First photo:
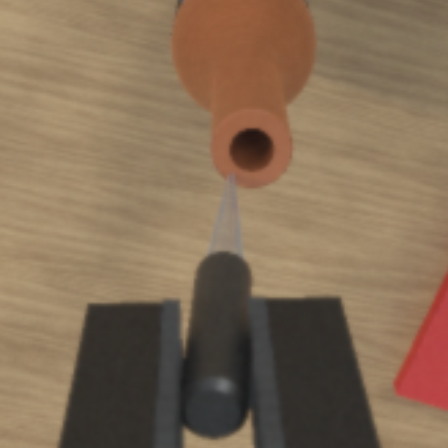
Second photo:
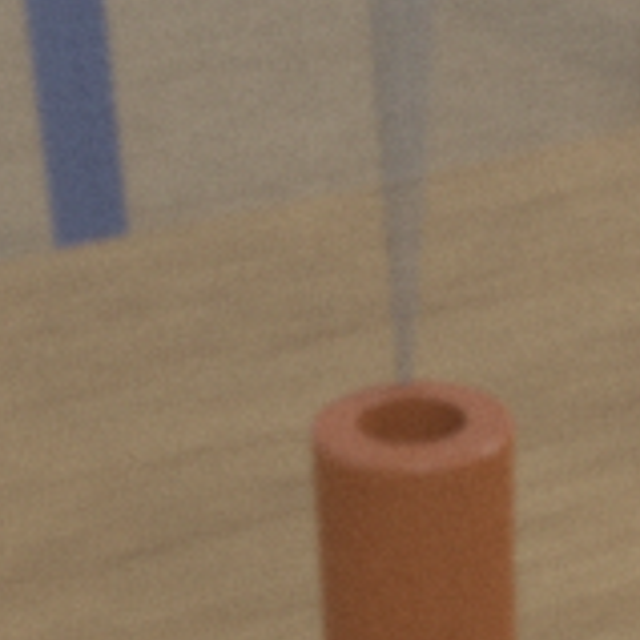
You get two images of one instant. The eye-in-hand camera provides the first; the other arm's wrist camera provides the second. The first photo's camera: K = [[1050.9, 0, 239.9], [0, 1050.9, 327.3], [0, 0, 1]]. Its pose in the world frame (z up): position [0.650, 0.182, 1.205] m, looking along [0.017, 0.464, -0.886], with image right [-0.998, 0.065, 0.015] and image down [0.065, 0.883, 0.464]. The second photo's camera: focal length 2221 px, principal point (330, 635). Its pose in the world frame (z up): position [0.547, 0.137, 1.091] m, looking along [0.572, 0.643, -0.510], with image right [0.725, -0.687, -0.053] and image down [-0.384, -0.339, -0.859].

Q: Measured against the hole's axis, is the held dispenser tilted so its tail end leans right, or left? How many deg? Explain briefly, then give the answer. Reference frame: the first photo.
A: Tip at (231, 176)
50 mm back along its center line: (222, 293)
If it were straight, that would be at (234, 296)
The difference has a component of 11.7 px left
At about 7.15 px/mm, that's 11.7 / 7.15 = 1.6 mm
Its tail end leans asin(1.6 / 50) = 2° that way, so its tip points right
Answer: Left, 2°
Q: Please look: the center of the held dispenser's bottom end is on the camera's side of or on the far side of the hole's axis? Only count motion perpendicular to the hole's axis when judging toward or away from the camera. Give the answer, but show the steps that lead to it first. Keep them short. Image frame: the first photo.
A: The first photo: tip at (231, 176), hole at (251, 150)
The second photo: tip at (404, 383), hole at (411, 420)
Let g be the gap along the axis, d the offset away from the first photo's camera, and s the offset to the right in the first photo
s ≈ -3.9 mm
In the first photo it looks 4.4 mm out along the axis: 0.31 g + 0.95 d + 0.03 s = 4.4
In the second photo it looks 2.8 mm out along the axis: 0.9 g + 0.31 d - 0.29 s = 2.8
Solving: g = 0.2 mm, d = 4.7 mm
Answer: Far side
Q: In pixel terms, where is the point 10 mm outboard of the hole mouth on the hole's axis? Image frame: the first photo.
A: (253, 168)
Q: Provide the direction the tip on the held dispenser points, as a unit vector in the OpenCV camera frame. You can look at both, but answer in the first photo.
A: [0.02, -0.45, 0.89]
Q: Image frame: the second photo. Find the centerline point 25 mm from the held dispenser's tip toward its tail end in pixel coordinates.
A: (403, 50)
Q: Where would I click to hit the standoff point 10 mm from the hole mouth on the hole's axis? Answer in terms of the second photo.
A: (406, 291)
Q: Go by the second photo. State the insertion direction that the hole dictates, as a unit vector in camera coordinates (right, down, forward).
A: [0.05, 0.86, 0.51]
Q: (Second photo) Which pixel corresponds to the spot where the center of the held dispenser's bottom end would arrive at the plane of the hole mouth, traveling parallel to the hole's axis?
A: (404, 386)
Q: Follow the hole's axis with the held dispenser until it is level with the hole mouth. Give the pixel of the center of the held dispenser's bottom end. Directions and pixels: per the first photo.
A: (231, 176)
